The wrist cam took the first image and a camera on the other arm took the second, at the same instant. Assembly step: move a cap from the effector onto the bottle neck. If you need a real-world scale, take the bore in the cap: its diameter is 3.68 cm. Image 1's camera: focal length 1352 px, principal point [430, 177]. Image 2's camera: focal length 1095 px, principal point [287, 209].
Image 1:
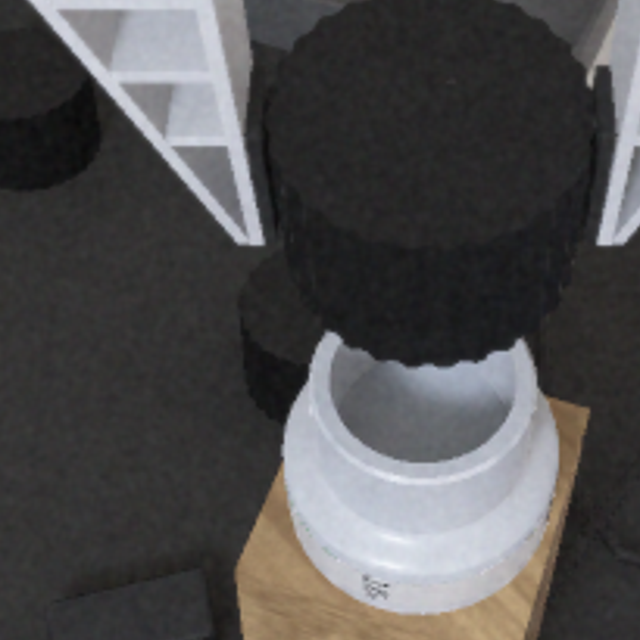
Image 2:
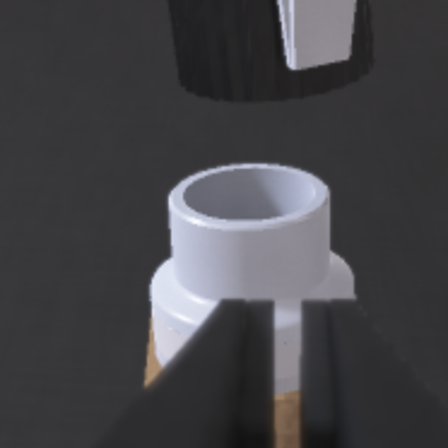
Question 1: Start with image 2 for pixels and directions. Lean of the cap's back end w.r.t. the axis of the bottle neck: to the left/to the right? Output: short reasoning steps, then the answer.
Leading end at [276, 69]
10 mm back along its center line: [271, 24]
If it were straight, that would be at [275, 23]
The difference has a component of 3.4 px to the left
At about 4.72 px/mm, that's 3.4 / 4.72 = 0.7 mm
Its back end leans asin(0.7 / 10) = 4° that way, so its leading end points to the right
So: Left
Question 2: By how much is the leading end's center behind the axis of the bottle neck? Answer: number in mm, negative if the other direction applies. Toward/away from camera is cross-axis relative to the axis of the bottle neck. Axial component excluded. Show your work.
Image 2: leading end at [276, 69], bottle neck at [249, 192]
Image 1: leading end at [430, 238], bottle neck at [423, 378]
Let g be the gap along the axis, d the offset away from image 2's camera, and s the offset to the right in image 2
s ≈ 6.8 mm
In image 2 it looks 26.4 mm out along the axis: 0.92 g + 0.4 d - 0.01 s = 26.4
In image 1 it looks 0.6 mm across the axis (right is positive): -0.94 d + 0.33 s = 0.6
Solving: g = 28.0 mm, d = 1.7 mm
So: 1.7
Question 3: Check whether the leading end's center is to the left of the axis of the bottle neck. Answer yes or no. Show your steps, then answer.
Leading end at [276, 69], bottle neck at [249, 192]
Gap along the axis ≈ 28.1 mm
Pushed straight on, it lands at [279, 188]
Its miss has a component of 30.1 px to the right
Scale that way ≈ 4.44 px/mm
Offset = 30.1 / 4.44 = 6.8 mm
So: No
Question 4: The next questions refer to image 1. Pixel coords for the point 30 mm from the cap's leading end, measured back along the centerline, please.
[430, 113]
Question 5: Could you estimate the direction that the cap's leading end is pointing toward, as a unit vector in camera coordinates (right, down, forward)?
[0.00, 0.57, 0.82]
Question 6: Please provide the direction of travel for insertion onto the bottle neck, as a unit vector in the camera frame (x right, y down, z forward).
[-0.02, 0.63, 0.78]
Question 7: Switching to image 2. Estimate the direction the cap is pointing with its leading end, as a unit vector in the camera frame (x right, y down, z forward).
[0.09, 0.90, 0.42]
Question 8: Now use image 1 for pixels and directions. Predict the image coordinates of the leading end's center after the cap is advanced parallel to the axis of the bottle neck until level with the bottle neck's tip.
[427, 340]
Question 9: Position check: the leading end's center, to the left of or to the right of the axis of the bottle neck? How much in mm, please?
Right, 0.6 mm
